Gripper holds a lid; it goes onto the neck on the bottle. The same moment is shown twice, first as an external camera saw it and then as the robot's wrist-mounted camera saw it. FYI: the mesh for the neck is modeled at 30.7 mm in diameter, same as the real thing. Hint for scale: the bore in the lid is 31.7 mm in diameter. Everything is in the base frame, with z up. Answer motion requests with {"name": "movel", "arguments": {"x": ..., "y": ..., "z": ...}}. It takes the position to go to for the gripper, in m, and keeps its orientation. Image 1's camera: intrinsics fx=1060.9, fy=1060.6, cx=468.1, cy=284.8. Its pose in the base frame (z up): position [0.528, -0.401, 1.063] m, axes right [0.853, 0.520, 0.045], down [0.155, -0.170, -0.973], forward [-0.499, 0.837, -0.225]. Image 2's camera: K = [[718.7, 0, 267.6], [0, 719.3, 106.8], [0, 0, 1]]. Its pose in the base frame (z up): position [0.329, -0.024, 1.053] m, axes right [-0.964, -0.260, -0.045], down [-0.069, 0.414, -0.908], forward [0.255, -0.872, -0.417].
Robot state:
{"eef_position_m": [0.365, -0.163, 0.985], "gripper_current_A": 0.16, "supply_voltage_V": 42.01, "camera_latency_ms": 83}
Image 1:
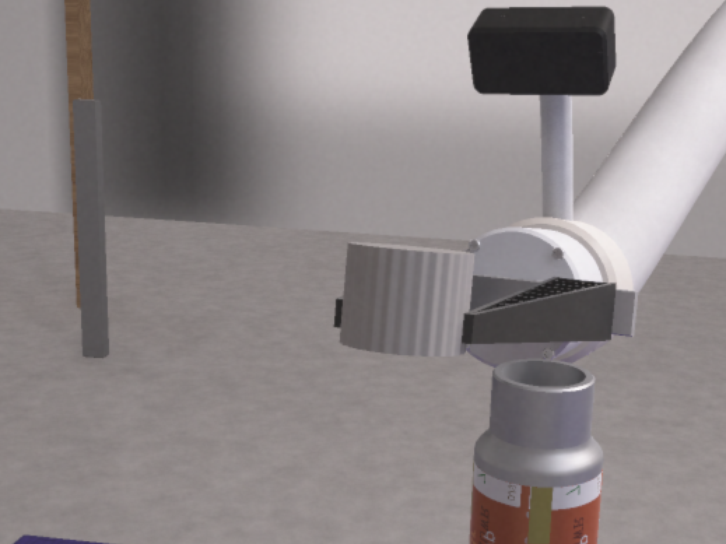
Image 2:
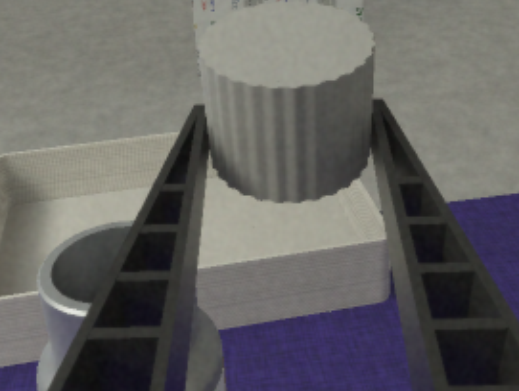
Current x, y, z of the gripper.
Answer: [0.365, -0.163, 0.985]
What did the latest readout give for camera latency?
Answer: 83 ms
